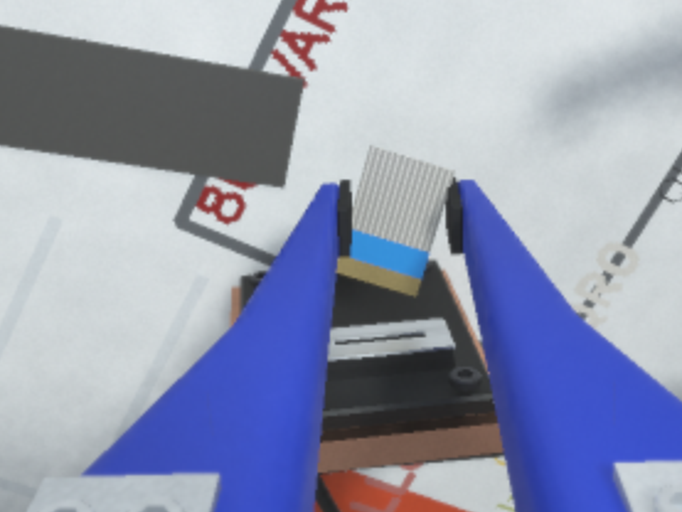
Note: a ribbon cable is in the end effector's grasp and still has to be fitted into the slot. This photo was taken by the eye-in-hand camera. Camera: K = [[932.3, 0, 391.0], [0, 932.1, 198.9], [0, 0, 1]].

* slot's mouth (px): x=380, y=337
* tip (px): x=375, y=283
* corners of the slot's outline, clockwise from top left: x=334, y=340, x=424, y=331, x=425, y=335, x=335, y=344
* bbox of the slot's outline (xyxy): [334, 331, 425, 344]
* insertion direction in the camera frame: [0.02, 0.93, 0.37]
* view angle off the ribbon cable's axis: 67°
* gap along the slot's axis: 8.4 mm
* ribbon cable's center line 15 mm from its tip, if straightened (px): x=373, y=216
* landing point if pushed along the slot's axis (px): x=376, y=319
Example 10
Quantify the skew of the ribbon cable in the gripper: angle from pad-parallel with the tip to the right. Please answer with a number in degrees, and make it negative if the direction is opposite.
-17
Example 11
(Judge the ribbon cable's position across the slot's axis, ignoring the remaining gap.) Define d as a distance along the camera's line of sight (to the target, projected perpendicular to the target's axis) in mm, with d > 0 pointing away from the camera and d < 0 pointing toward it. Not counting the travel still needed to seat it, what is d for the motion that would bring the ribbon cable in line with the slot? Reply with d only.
-7.5
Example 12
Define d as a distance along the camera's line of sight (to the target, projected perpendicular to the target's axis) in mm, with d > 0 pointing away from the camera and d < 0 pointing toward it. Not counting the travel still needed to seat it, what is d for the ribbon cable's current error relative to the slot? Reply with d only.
7.5
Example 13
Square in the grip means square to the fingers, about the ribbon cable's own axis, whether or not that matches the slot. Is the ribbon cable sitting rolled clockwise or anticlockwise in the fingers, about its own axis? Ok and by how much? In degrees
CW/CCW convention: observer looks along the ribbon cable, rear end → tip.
7° clockwise
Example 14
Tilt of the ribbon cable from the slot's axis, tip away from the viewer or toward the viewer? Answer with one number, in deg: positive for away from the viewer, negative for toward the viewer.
-3
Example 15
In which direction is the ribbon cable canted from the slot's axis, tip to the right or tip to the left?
left
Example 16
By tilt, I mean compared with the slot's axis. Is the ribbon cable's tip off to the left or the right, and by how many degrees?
The left, 17°
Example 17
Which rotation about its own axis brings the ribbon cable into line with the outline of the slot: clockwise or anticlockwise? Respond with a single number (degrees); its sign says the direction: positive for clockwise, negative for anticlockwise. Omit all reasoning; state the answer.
-16
